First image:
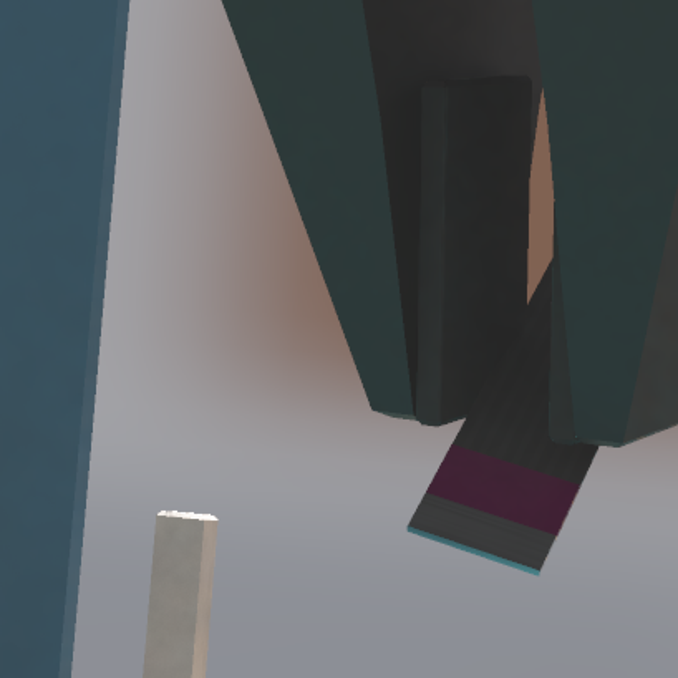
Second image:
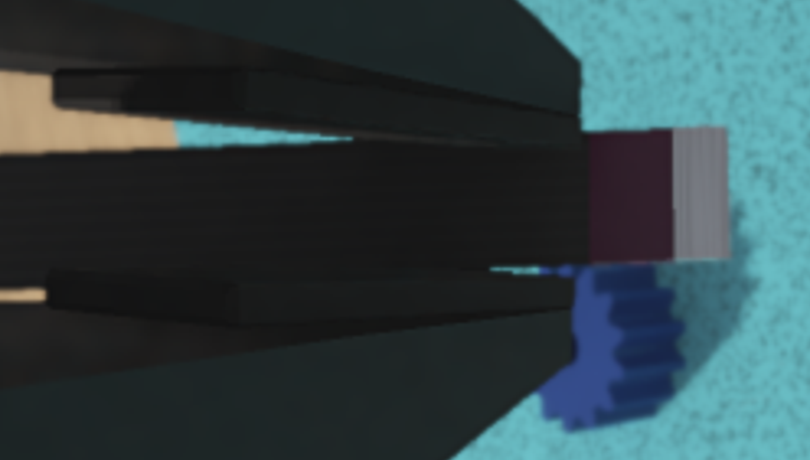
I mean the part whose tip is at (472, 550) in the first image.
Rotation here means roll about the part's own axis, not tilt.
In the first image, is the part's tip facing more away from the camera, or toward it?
toward
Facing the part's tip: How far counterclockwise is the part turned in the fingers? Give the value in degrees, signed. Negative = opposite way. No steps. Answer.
-18
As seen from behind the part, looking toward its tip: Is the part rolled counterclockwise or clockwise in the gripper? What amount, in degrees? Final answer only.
counterclockwise, 18°
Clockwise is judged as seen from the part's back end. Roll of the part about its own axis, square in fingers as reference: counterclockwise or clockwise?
counterclockwise
